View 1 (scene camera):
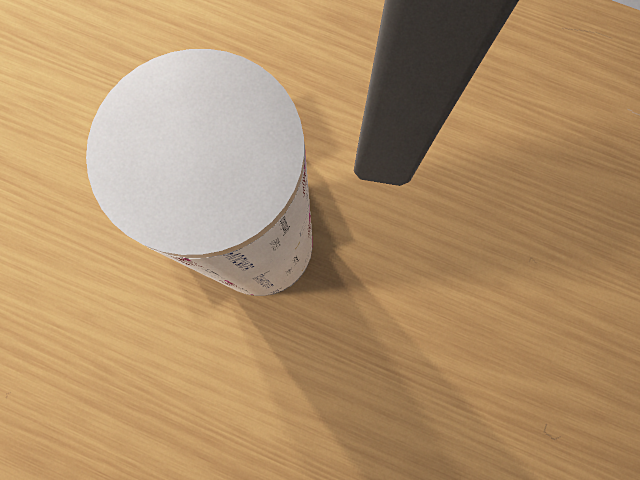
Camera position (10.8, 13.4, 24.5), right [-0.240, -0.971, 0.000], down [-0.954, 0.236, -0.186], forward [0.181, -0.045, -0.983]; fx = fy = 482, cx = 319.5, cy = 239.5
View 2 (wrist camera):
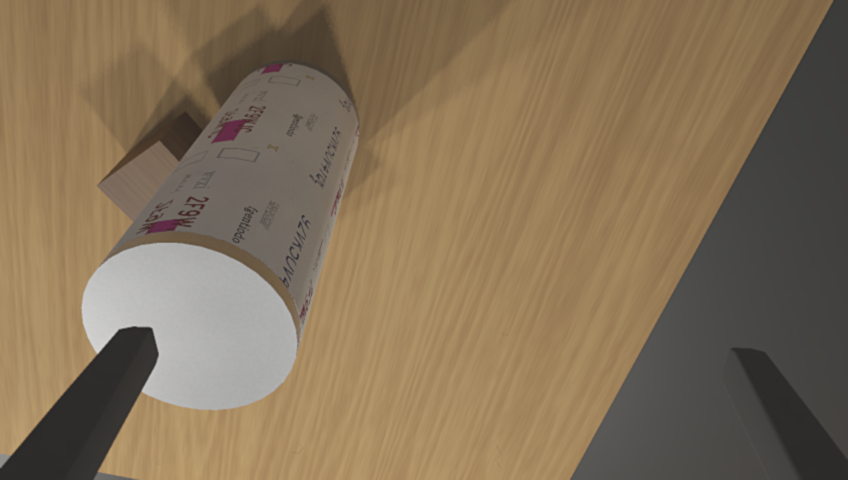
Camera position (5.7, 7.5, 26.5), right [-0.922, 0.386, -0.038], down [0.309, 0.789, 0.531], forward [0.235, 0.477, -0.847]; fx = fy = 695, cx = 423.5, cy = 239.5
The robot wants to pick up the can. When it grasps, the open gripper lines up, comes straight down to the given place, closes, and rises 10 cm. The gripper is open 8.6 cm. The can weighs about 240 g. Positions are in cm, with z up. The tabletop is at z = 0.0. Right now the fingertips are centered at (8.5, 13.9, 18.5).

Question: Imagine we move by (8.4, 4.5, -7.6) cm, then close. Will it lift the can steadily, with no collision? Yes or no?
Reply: No

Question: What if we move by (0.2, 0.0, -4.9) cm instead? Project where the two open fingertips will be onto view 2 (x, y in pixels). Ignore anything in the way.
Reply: (231, 193) and (638, 206)
